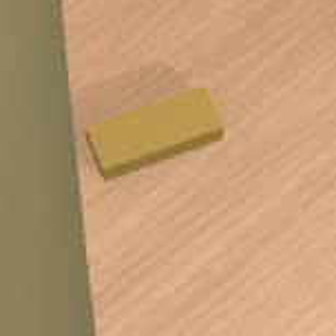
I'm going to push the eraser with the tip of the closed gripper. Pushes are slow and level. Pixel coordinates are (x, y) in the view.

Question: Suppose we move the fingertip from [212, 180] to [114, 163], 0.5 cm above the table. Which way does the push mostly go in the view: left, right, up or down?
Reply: left

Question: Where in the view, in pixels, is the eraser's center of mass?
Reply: [154, 133]

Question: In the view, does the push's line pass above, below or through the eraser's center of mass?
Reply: Below it

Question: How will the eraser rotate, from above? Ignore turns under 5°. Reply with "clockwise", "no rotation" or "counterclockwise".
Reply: clockwise
